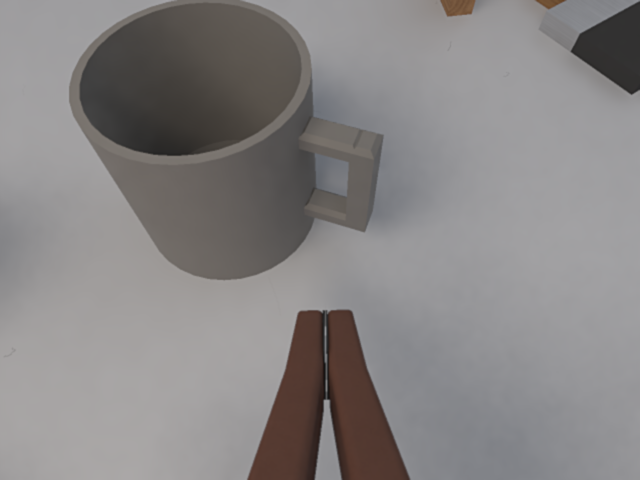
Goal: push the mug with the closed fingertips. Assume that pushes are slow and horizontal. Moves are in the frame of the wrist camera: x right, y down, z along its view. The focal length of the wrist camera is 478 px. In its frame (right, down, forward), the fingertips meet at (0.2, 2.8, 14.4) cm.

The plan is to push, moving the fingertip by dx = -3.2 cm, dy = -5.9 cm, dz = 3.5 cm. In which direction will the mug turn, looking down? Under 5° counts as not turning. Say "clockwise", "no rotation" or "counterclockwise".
no rotation
